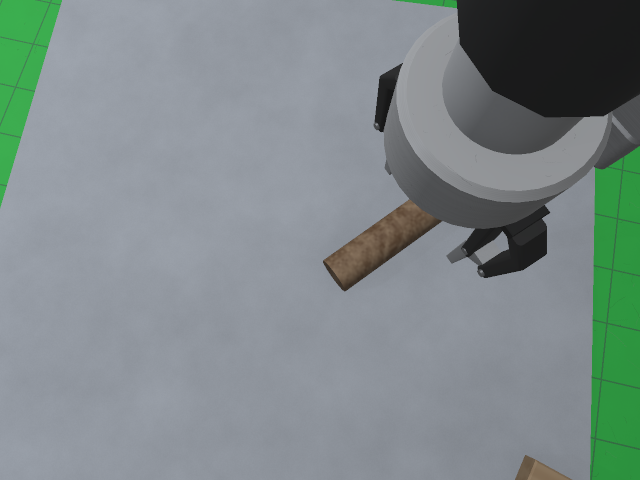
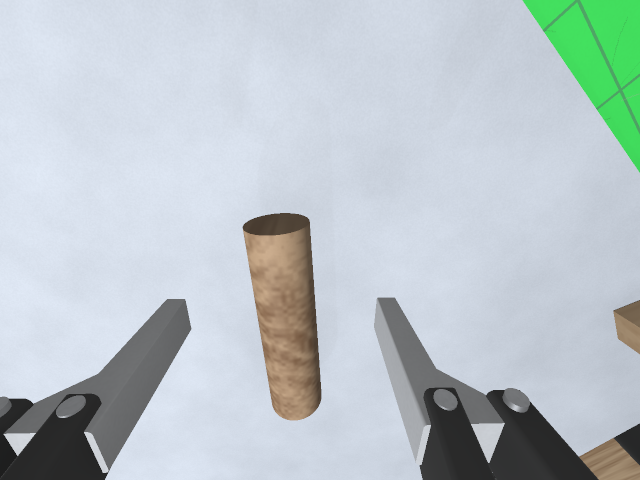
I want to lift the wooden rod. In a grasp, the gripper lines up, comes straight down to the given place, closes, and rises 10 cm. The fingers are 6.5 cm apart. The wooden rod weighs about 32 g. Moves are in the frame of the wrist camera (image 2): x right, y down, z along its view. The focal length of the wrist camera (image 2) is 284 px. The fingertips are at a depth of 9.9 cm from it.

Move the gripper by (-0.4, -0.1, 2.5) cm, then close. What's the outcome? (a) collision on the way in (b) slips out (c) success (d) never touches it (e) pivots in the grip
c

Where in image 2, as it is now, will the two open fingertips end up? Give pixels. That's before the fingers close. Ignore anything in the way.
(204, 298) and (354, 297)
